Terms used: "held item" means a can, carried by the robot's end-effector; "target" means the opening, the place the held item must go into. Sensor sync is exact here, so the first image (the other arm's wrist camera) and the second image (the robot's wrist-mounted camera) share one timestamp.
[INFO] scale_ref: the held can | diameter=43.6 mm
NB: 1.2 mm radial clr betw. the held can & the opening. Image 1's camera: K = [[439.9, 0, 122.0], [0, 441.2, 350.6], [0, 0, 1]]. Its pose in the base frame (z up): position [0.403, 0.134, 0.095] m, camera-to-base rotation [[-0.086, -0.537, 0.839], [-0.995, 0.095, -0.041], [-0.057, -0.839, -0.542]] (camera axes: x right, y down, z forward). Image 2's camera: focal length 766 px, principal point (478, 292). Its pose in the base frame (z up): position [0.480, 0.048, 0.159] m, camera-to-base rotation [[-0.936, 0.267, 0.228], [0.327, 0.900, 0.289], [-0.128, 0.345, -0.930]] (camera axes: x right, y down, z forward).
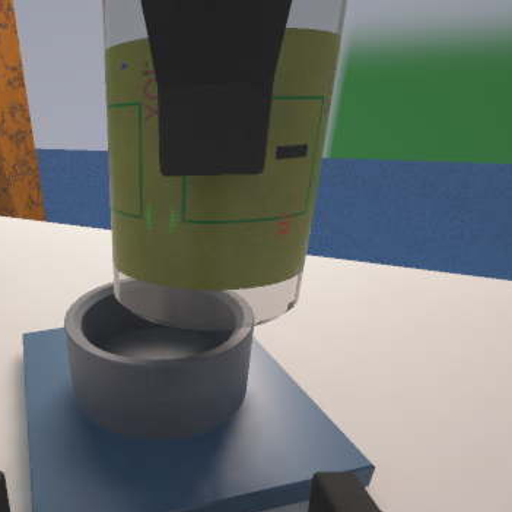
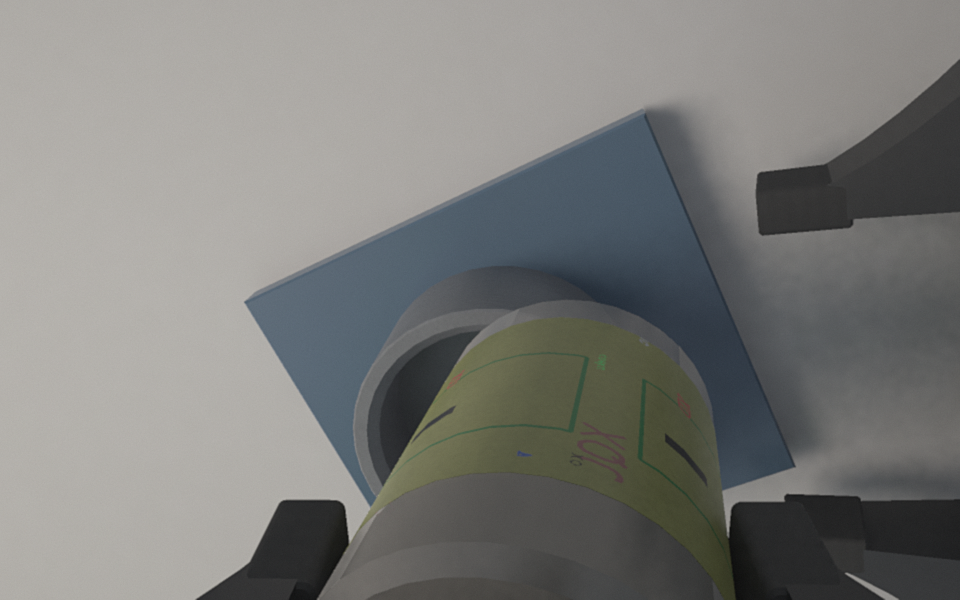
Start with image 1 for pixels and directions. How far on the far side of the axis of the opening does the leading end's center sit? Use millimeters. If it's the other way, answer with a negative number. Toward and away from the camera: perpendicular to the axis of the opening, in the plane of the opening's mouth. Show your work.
Image 1: leading end at (203, 296), opening at (157, 312)
Image 2: leading end at (575, 418), opening at (494, 445)
Let g be the gap along the axis, d the offset away from image 1's camera, and s the offset to the right in image 1
s ≈ 12.2 mm
In image 1 it looks 3.6 mm out along the axis: 0.88 g + 0.47 d - 0.02 s = 3.6
In image 2 it looks 12.3 mm across the axis (right is positive): -0.95 d - 0.3 s = 12.3
Solving: g = 13.3 mm, d = -16.8 mm
Answer: -16.8
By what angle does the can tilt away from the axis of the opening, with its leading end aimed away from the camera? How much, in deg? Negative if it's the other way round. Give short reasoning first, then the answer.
If it were straight, the can would be seen about 64° from end-on
It's seen about 70° from end-on
Its tail end leans 70 - 64 = 6° further from the camera, so its leading end points nearer to the camera
Answer: -6
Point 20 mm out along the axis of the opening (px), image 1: (156, 247)
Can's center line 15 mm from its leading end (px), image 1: (206, 234)
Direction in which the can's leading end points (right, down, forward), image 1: [0.03, 0.89, 0.46]
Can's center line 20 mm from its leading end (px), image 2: (561, 487)
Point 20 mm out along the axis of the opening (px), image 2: (481, 508)
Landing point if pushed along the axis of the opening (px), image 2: (576, 382)
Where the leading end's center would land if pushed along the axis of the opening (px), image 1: (201, 342)
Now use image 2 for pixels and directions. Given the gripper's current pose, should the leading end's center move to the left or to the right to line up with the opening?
Left
